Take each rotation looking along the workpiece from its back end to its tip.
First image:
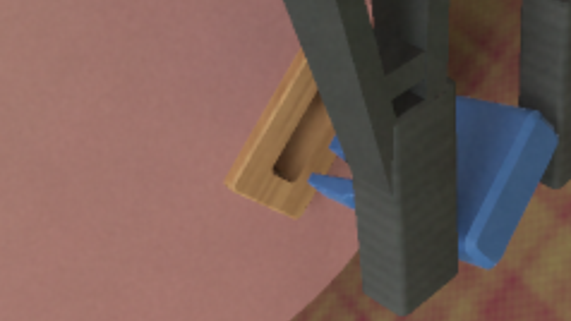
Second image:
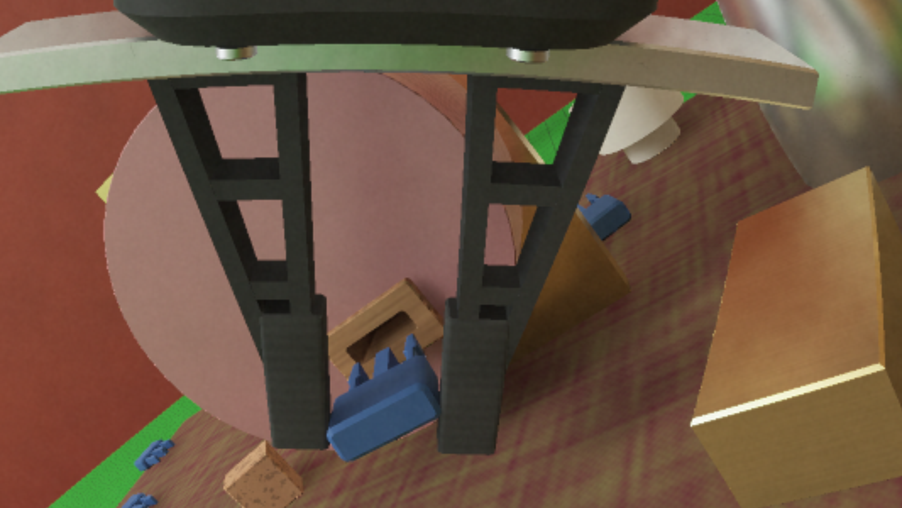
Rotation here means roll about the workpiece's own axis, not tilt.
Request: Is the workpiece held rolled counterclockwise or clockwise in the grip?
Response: Counterclockwise
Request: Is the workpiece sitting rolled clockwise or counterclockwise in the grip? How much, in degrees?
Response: Counterclockwise, 31 deg
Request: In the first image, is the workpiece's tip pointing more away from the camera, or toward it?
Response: Away
